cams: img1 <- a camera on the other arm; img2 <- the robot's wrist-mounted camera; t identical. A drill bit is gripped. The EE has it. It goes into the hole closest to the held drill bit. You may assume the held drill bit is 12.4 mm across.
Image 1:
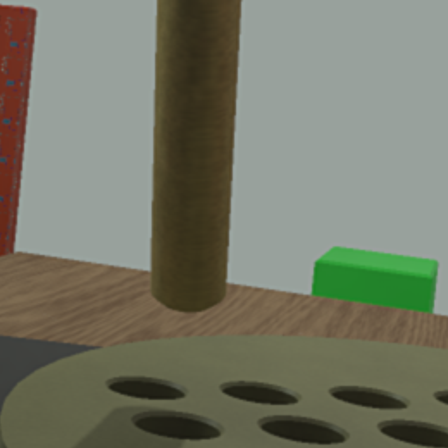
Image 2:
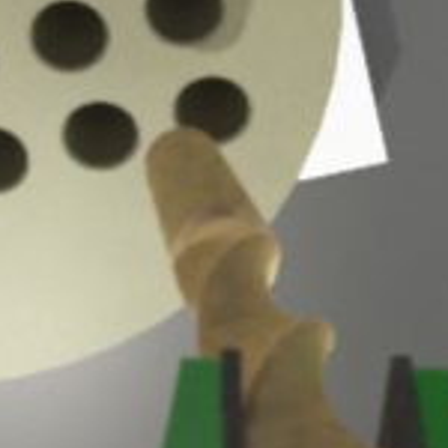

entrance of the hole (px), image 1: (146, 387)
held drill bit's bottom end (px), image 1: (187, 296)
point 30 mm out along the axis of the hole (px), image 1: (165, 204)
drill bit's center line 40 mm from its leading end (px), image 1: (196, 65)
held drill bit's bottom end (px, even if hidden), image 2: (182, 164)
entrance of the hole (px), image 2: (212, 111)
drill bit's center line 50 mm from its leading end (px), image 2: (217, 240)
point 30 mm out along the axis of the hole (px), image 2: (219, 212)
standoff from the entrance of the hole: 15 mm
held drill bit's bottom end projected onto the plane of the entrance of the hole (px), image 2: (181, 115)
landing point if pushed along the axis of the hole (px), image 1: (178, 389)
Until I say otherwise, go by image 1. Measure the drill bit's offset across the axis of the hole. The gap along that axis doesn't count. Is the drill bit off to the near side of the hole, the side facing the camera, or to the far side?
far
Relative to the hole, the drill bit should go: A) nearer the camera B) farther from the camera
A
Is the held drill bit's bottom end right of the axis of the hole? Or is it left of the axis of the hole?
right
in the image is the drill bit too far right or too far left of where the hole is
too far right
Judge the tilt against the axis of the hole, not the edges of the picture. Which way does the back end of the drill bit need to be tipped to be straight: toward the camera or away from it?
The back end needs to be tipped away from the camera.
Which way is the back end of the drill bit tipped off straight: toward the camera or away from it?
The back end is tipped toward the camera.
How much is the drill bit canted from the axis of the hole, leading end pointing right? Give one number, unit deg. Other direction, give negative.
3
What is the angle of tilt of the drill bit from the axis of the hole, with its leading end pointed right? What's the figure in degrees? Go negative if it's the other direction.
3
